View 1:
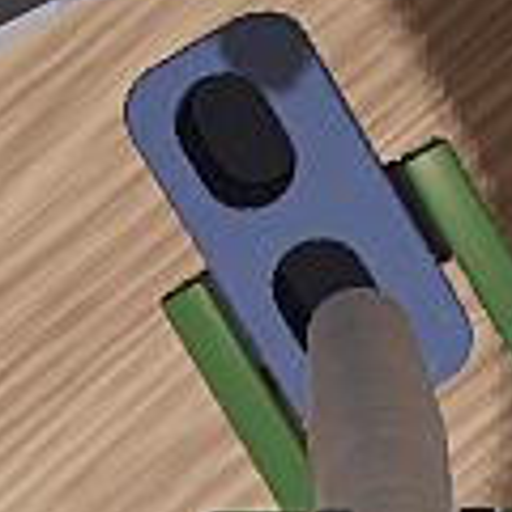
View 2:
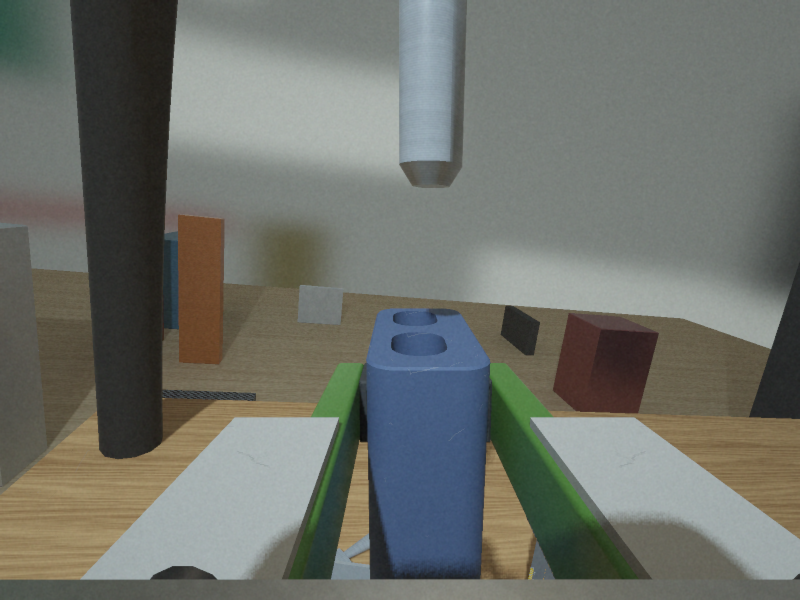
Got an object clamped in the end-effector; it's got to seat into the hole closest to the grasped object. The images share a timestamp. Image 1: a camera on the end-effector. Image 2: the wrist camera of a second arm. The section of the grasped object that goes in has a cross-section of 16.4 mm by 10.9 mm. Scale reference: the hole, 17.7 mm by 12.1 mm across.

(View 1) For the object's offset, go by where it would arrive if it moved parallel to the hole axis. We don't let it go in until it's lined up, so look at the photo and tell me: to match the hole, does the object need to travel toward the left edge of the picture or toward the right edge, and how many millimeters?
Toward the left edge, 2.6 mm
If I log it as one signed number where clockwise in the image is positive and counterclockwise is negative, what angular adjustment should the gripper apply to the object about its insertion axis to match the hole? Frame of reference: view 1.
-23°
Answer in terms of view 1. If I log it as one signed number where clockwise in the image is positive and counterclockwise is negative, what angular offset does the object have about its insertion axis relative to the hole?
23°
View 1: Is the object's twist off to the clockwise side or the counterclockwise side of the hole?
clockwise
